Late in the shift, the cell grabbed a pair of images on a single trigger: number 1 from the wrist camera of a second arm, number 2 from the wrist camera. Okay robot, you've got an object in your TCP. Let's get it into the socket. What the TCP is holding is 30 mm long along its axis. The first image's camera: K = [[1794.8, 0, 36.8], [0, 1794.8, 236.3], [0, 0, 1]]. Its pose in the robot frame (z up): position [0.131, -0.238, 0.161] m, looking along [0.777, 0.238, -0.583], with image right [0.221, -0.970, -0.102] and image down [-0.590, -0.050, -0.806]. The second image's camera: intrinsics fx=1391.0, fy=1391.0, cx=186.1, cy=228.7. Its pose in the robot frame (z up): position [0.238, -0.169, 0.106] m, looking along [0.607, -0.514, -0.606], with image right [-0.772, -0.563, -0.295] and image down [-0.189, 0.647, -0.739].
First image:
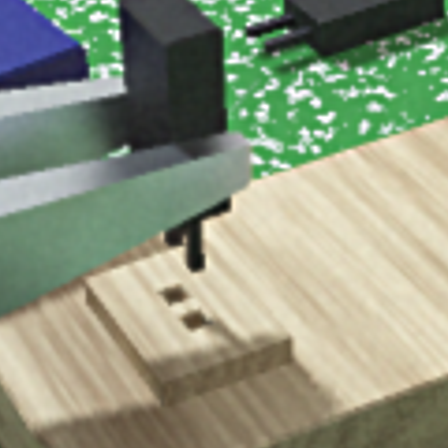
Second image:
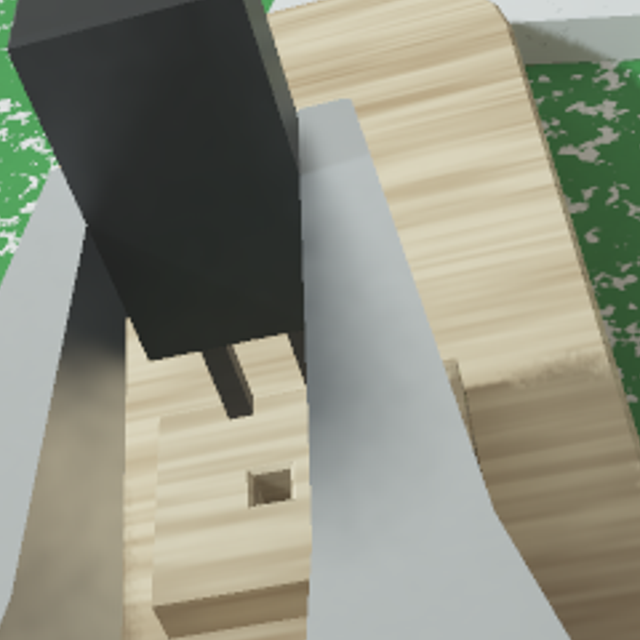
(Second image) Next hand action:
It's lined up and straight, so guide it straight in.
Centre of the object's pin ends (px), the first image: [184, 255]
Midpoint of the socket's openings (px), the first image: [185, 307]
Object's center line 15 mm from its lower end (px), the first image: [177, 137]
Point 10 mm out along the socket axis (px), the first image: [180, 232]
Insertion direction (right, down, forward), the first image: [0.10, 0.81, 0.58]
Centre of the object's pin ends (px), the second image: [282, 399]
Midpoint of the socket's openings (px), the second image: [310, 476]
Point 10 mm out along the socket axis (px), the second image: [268, 368]
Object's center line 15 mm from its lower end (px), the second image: [210, 212]
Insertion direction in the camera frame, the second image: [0.30, 0.74, 0.61]
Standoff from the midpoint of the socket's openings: 6.8 mm
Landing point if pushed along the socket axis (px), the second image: [309, 472]
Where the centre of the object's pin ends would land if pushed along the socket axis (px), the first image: [188, 305]
